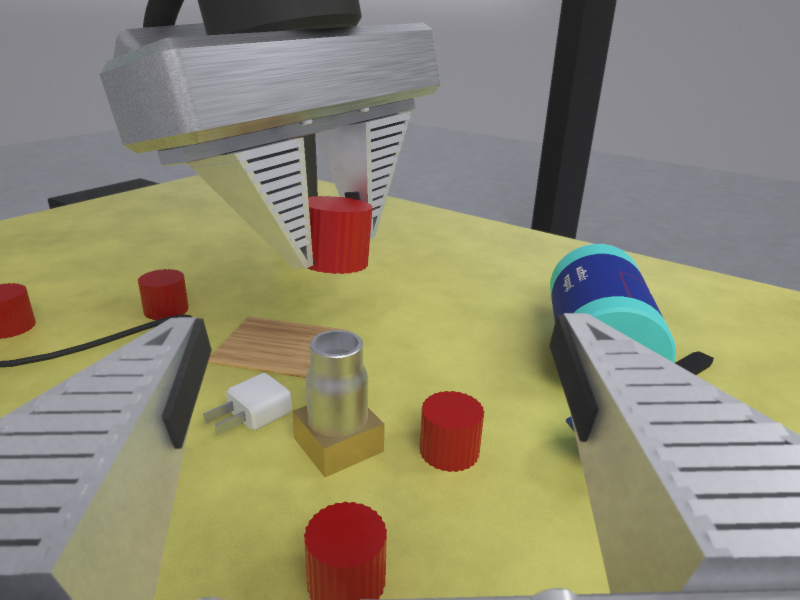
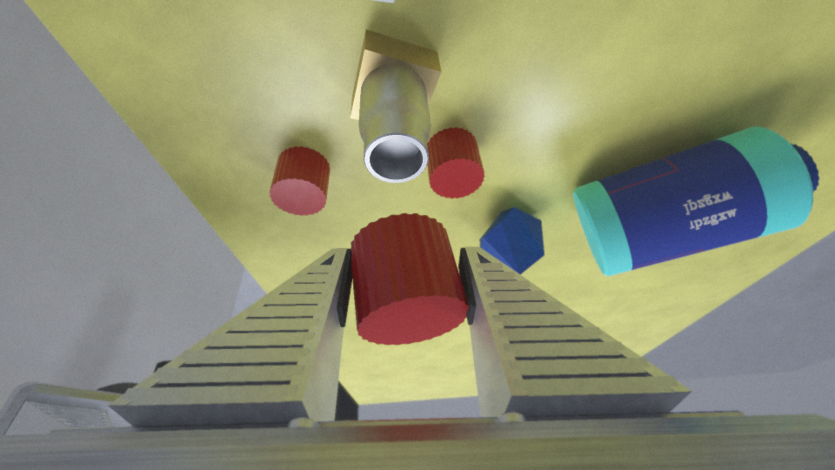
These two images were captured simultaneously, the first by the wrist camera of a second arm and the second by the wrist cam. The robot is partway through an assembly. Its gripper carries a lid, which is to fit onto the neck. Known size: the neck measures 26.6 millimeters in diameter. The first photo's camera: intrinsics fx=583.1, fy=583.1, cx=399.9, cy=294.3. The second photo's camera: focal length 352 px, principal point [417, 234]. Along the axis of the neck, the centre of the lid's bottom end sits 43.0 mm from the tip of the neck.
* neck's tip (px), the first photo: [336, 342]
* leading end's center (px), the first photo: [333, 262]
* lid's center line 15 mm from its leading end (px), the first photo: [334, 231]
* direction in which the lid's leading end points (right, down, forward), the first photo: [-0.10, 0.93, 0.35]
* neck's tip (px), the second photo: [396, 160]
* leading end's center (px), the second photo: [399, 245]
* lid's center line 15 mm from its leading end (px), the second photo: [407, 284]
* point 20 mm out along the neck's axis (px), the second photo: [397, 196]
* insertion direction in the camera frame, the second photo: [-0.06, -0.80, 0.59]
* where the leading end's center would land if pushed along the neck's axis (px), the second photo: [396, 158]
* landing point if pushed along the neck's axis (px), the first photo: [334, 341]
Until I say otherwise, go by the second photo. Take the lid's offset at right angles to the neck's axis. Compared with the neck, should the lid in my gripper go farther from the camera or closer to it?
It should go farther from the camera.
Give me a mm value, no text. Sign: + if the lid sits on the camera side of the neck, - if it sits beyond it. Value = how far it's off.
1.1
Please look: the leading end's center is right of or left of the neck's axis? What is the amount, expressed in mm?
0.1 mm left
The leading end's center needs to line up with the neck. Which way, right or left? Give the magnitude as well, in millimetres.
0.1 mm right
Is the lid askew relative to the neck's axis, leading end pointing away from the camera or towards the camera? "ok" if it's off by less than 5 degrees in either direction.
ok
